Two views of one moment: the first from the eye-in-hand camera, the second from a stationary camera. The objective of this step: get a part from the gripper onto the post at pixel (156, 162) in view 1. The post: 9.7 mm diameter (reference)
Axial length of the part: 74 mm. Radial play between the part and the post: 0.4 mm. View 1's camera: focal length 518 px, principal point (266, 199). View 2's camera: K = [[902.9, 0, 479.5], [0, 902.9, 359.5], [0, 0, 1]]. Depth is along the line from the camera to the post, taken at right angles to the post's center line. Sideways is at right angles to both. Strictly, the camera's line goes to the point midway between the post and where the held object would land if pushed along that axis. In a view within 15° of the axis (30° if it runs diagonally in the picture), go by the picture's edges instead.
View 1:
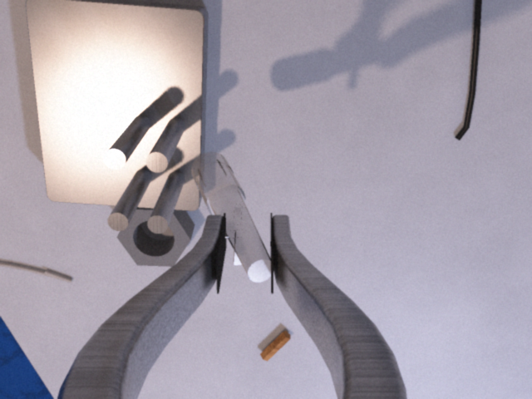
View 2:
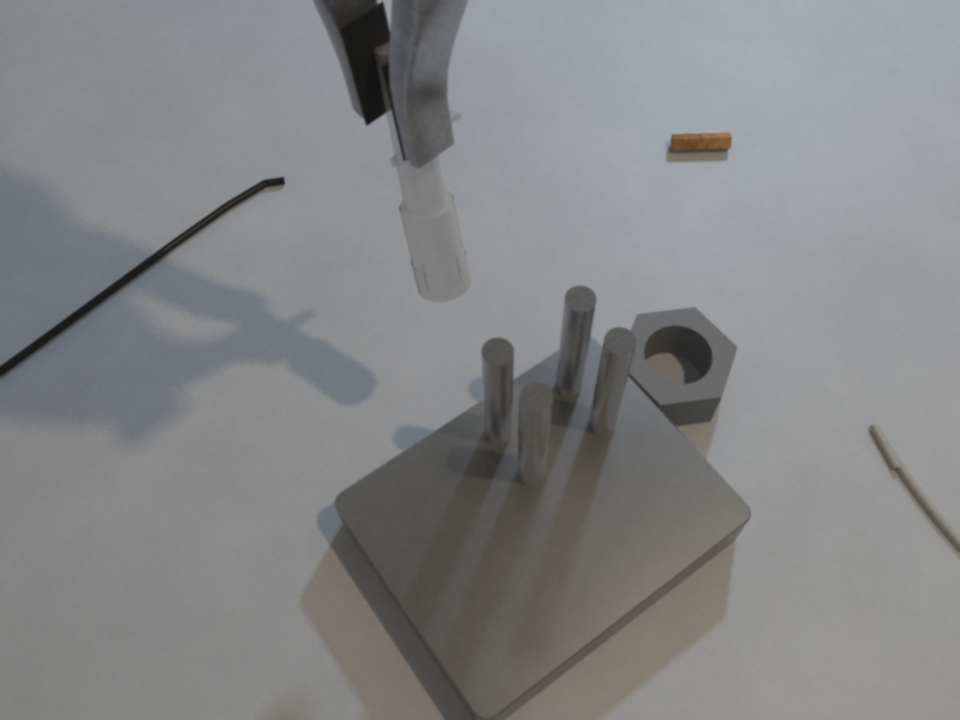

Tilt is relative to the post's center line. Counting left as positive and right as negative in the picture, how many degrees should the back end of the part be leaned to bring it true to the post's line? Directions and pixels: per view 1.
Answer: 19°

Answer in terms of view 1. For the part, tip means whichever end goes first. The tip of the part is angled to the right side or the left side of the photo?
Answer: It is angled to the left side.

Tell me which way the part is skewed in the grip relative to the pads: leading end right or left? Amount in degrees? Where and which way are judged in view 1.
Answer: left, 18 deg

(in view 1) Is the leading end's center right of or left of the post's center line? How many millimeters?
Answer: right, 22.3 mm

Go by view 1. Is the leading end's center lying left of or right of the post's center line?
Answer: right
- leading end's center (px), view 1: (209, 168)
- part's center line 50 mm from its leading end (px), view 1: (240, 230)
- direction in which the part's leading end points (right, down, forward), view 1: [-0.31, -0.48, 0.82]
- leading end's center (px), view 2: (444, 285)
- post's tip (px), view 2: (497, 351)
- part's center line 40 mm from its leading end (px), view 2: (419, 168)
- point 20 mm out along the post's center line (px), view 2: (497, 314)
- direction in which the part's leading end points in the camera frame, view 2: [0.14, 0.72, 0.67]
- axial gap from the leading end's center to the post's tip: 7.5 mm
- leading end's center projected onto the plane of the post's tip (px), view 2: (445, 299)
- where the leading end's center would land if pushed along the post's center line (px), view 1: (211, 162)
